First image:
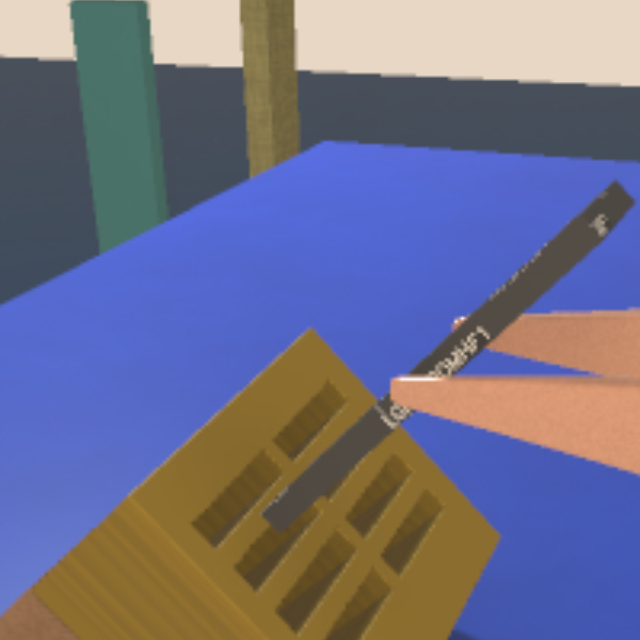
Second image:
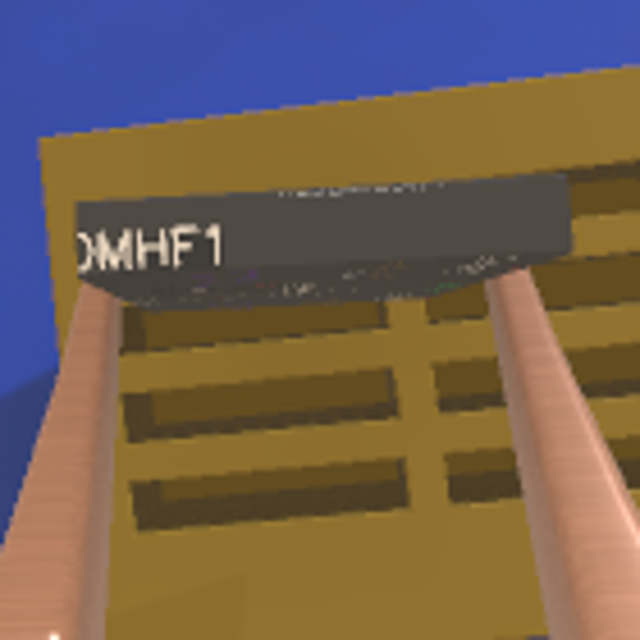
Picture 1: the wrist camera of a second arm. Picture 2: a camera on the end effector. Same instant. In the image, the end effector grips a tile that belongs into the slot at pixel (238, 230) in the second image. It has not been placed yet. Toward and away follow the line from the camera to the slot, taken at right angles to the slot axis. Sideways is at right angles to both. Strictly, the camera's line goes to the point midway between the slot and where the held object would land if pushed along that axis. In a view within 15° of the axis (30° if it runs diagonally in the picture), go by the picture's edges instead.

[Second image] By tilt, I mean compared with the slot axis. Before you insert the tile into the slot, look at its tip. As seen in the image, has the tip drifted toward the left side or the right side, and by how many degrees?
The left side, 3 degrees
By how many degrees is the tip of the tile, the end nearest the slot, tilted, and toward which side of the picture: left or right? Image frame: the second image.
3° to the left
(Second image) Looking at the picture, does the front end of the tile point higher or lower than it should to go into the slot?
lower
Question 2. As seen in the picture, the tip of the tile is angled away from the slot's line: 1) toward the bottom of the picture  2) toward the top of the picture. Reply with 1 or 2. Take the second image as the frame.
1
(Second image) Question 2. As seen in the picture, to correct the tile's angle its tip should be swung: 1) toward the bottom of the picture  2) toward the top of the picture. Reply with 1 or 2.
2
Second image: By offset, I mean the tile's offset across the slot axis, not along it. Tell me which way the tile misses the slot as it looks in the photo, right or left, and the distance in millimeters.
Right, 6 millimeters
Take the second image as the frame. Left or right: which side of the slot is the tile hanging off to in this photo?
right
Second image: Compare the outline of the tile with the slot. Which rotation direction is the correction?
Counterclockwise
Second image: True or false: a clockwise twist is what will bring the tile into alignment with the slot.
False
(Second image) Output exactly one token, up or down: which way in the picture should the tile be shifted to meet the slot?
up
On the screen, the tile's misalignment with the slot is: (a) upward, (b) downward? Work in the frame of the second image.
(b) downward
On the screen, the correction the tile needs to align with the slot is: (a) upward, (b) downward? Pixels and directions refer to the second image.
(a) upward
